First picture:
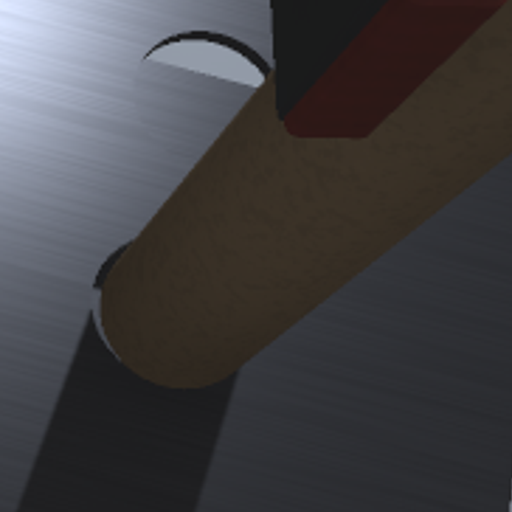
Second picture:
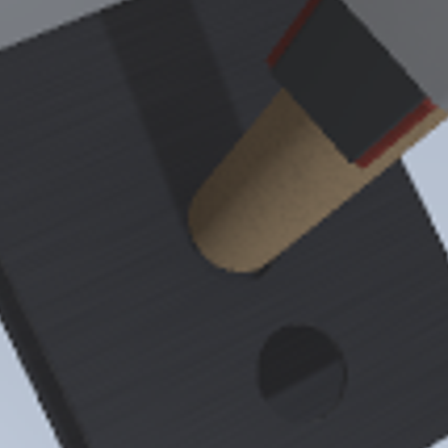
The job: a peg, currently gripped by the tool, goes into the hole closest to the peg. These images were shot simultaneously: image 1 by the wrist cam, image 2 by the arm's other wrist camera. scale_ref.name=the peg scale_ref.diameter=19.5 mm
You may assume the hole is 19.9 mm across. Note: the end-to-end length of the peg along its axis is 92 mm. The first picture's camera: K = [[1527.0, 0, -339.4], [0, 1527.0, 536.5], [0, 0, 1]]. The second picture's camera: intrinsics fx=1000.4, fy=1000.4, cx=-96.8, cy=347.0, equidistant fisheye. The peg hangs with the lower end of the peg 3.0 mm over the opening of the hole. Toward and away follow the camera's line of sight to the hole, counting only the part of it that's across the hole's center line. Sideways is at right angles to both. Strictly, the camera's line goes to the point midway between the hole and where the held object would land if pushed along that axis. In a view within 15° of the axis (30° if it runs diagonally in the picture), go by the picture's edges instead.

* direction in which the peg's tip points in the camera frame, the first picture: [0.00, 0.19, 0.98]
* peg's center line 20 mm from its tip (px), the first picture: [241, 250]
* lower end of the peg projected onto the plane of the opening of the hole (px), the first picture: [170, 321]
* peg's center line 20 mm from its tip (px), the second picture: [271, 188]
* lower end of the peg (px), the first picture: [179, 311]
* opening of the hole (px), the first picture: [170, 307]
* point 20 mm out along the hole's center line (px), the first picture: [238, 235]
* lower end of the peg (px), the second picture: [236, 223]
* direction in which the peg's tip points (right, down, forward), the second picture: [0.00, 0.19, 0.98]
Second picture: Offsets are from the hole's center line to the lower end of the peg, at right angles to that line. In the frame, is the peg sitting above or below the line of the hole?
Above
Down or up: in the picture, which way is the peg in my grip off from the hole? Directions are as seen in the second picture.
up
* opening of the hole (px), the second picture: [236, 233]
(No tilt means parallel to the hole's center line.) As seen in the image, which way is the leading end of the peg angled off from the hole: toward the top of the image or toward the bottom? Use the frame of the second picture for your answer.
bottom
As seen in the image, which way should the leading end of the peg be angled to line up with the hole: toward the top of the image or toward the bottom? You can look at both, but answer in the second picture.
top
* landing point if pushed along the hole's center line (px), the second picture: [231, 226]
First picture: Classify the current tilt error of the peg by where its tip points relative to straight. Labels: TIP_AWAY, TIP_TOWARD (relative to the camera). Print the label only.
TIP_AWAY
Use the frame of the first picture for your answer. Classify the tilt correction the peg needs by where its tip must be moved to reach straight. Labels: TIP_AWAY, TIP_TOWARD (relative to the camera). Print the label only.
TIP_TOWARD
